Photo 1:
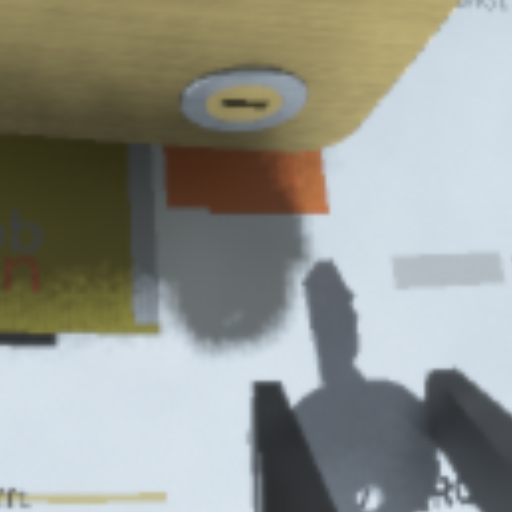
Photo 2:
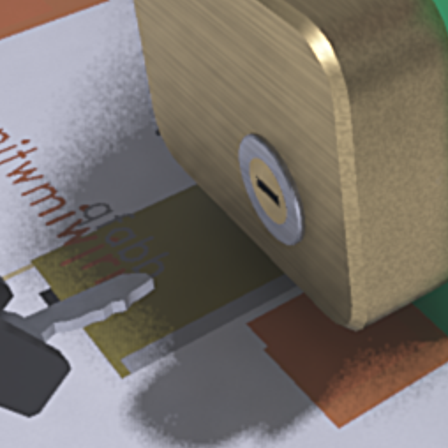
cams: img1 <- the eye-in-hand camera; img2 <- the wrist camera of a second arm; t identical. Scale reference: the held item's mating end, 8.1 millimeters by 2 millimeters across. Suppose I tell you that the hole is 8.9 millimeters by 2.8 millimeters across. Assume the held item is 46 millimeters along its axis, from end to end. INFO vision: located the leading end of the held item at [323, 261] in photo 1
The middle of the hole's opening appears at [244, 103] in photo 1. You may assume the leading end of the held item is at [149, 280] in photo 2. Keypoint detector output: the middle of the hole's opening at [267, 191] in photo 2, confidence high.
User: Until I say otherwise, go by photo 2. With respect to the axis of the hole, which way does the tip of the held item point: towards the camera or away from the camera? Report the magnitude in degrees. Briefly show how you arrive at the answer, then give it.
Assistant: If it were straight, the held item would be seen about 76° from end-on
It's seen about 70° from end-on
Its rear end leans 76 - 70 = 6° towards the camera, so its tip points away from the camera
Answer: Away, 6 degrees
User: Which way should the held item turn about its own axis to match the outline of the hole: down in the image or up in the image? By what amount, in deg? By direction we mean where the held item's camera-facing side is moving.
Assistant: Down, 9 degrees
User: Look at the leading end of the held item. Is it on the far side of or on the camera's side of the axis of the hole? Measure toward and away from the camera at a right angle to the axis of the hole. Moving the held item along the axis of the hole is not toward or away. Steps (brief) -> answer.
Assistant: Photo 2: tip at [149, 280], hole at [267, 191]
Photo 1: tip at [323, 261], hole at [244, 103]
Let g be the gap along the axis, d the offset away from photo 2's camera, and s the offset downward in photo 2
s ≈ 5.9 mm
In photo 2 it looks 25.2 mm out along the axis: 0.94 g + 0.35 d = 25.2
In photo 1 it looks 11.5 mm across the axis (right is positive): -0.92 d + 0.38 s = 11.5
Solving: g = 30.6 mm, d = -10.1 mm
Answer: Camera's side
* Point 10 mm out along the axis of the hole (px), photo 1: [248, 153]
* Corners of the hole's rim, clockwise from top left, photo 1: [222, 98], [270, 101], [265, 108], [218, 105]
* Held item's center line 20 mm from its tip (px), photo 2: [43, 328]
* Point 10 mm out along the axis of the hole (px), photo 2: [222, 211]
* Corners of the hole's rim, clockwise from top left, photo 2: [255, 174], [278, 196], [280, 207], [257, 185]
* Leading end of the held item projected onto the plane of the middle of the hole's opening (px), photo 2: [297, 211]
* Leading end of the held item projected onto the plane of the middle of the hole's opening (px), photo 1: [307, 102]
